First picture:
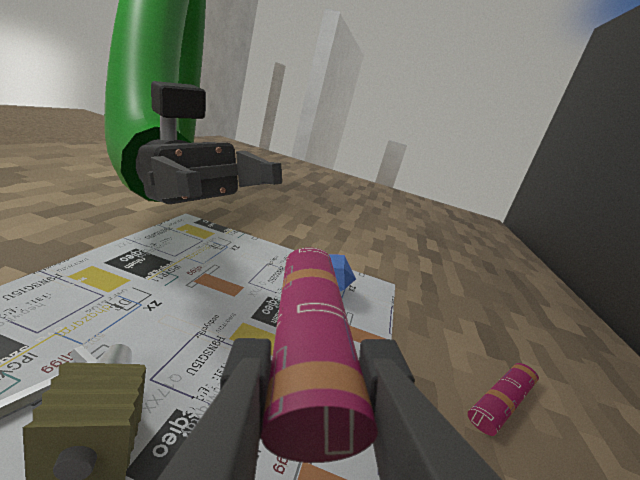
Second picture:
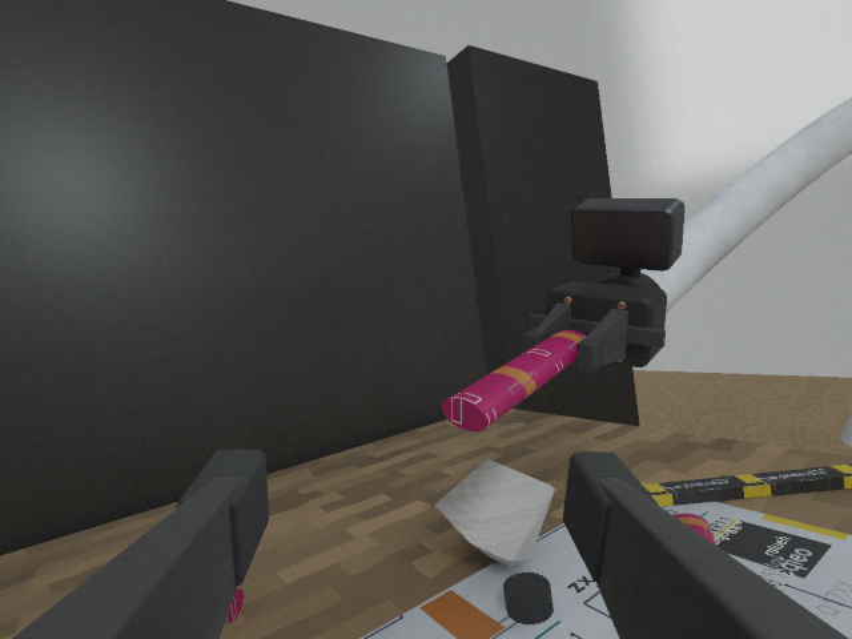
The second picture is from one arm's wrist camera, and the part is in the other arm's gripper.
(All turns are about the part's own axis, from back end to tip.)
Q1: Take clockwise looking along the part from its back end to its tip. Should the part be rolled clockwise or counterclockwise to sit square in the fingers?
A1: clockwise
